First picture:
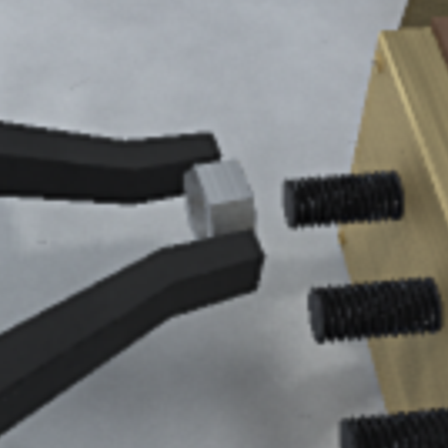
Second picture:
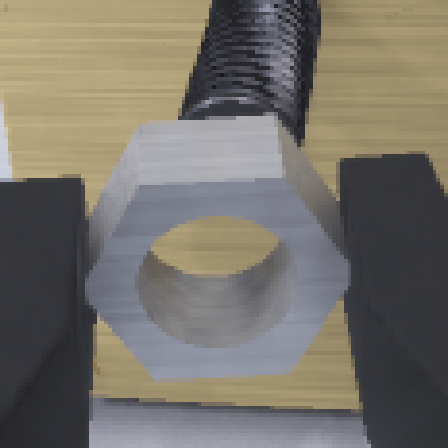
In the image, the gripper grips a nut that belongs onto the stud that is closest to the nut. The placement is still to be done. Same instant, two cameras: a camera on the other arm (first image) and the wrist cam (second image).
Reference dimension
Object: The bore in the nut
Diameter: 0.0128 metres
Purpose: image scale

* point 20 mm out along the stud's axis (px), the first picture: [200, 211]
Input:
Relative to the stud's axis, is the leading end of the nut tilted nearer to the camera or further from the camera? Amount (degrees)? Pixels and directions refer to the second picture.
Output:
6° further
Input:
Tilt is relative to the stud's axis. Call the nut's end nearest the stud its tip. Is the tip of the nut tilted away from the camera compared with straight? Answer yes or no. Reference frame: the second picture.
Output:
yes
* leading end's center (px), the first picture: [240, 204]
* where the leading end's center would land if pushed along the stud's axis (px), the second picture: [230, 145]
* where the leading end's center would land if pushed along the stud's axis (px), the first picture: [287, 200]
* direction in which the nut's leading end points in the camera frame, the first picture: [0.95, -0.13, 0.27]
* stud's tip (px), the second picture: [235, 151]
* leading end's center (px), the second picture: [213, 215]
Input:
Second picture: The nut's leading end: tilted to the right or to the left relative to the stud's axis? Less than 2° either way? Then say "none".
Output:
left
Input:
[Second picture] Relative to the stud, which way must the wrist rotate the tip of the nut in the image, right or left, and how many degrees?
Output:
Right, 9 degrees
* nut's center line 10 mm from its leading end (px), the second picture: [217, 282]
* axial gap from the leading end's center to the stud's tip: 10.7 mm
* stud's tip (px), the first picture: [287, 204]
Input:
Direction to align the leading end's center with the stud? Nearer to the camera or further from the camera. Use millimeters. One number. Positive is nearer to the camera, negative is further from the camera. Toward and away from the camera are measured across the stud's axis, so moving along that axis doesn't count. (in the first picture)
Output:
-0.2
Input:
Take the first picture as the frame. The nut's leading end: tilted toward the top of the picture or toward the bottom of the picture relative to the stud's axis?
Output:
up
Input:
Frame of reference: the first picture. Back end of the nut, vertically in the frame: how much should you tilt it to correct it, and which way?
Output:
6°, up
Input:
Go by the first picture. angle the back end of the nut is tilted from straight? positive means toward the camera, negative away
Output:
+9°
